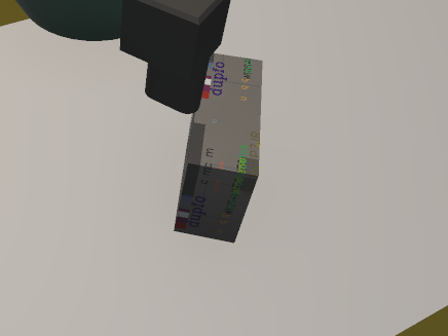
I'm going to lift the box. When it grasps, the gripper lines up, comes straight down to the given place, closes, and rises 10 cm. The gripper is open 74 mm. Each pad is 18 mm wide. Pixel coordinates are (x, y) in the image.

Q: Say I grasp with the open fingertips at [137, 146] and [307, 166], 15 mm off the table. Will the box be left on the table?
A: No.
